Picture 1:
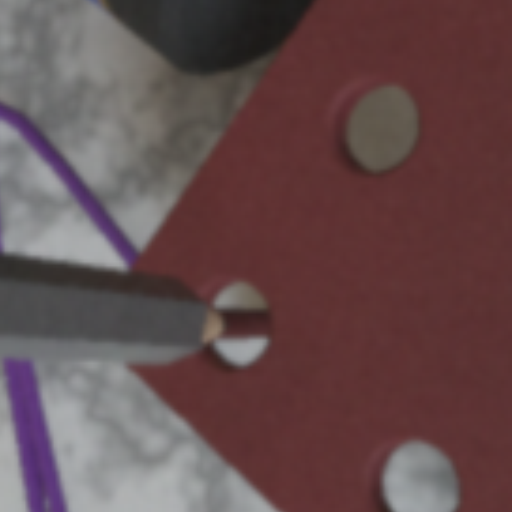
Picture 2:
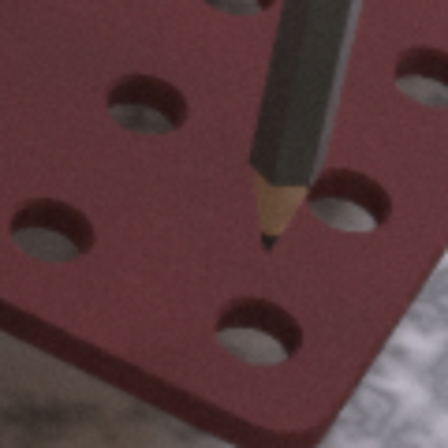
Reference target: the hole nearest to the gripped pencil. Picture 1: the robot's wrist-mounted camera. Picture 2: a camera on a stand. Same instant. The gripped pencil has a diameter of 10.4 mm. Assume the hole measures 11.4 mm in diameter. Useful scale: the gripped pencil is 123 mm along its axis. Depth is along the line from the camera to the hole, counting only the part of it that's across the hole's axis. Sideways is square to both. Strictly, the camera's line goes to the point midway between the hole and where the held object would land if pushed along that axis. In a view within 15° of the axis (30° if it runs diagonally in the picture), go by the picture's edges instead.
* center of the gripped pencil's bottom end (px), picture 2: (266, 249)
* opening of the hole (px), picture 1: (229, 323)
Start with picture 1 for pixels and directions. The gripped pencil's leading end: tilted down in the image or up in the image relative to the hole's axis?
down
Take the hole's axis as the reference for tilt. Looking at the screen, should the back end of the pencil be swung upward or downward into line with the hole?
downward
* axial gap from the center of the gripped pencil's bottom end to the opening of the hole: 11.2 mm
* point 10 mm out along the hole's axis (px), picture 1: (193, 323)
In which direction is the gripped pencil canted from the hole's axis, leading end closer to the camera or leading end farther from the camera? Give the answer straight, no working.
farther
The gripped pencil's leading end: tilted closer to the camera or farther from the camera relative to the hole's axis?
farther
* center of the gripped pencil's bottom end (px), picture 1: (223, 325)
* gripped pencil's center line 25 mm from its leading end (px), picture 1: (135, 317)
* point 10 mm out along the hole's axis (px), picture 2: (272, 281)
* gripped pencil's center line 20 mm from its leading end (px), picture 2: (291, 140)
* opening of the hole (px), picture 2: (256, 330)
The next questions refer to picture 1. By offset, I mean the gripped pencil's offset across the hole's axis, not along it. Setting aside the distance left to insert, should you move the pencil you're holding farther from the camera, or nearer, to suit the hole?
Farther
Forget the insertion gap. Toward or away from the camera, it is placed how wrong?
Too much toward the camera
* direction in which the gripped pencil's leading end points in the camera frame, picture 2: [-0.03, 0.79, 0.62]
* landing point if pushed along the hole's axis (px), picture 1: (262, 325)
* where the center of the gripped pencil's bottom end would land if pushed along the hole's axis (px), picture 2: (249, 304)
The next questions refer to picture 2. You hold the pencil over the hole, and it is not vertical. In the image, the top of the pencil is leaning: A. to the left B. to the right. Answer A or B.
A
